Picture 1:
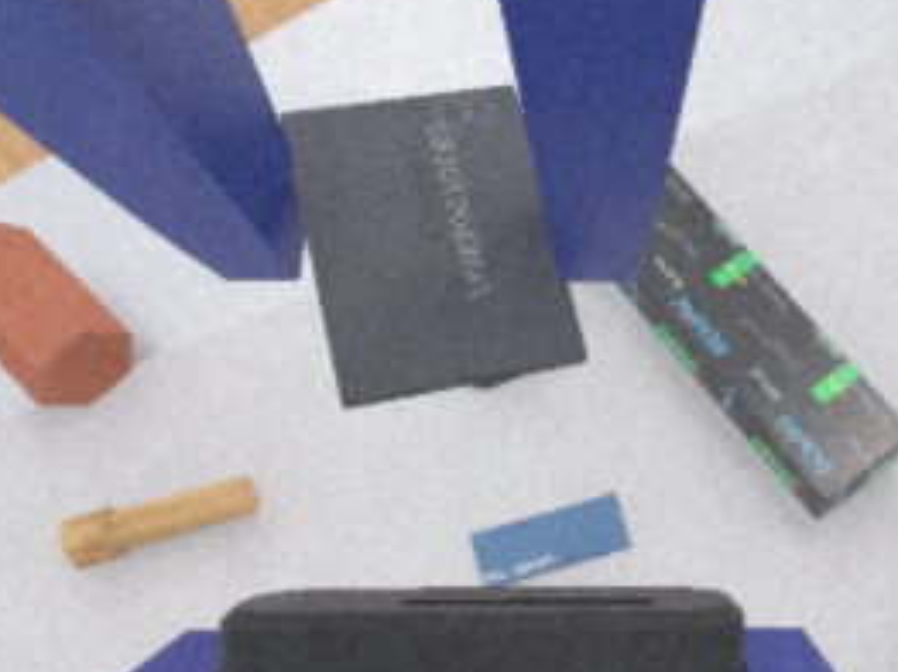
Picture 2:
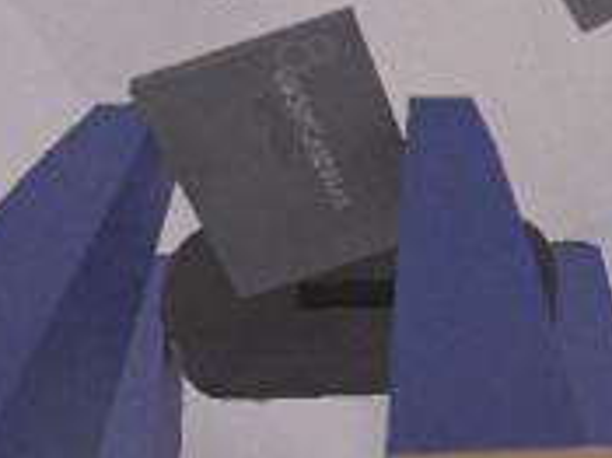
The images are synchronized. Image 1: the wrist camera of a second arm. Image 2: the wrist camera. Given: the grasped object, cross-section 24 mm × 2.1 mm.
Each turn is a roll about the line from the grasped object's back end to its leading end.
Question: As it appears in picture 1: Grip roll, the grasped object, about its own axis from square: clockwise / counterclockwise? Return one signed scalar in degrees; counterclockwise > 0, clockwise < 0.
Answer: -9.1
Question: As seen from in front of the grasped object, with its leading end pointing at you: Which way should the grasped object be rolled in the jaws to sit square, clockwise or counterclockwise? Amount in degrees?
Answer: 9.1 deg counterclockwise
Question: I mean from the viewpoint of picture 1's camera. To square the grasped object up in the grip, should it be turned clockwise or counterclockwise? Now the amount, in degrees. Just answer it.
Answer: 9.1 deg counterclockwise
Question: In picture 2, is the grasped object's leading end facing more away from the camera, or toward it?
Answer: away
